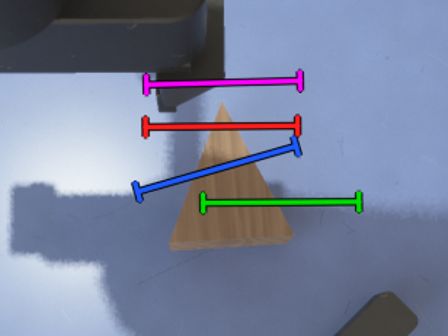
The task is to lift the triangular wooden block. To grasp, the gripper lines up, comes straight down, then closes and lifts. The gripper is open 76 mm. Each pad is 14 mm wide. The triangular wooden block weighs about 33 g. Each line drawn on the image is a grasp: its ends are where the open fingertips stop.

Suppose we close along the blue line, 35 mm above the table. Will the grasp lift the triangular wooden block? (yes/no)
no
